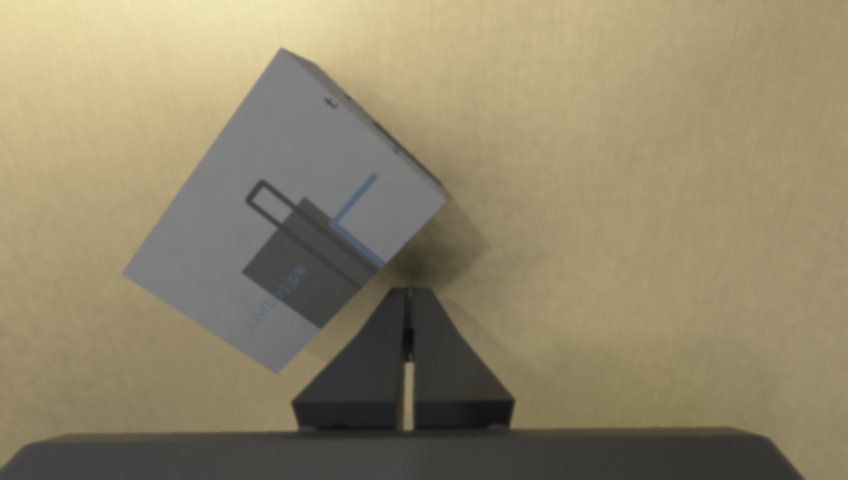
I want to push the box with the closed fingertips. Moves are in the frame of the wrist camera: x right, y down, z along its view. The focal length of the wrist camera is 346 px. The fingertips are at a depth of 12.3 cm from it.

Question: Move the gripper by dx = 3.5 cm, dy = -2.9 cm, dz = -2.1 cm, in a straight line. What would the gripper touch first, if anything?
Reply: Nothing

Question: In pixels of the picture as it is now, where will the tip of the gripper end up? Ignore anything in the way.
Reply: (527, 220)

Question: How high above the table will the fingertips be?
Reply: 2.0 cm

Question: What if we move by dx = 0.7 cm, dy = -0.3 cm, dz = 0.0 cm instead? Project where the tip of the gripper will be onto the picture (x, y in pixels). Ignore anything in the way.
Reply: (431, 296)
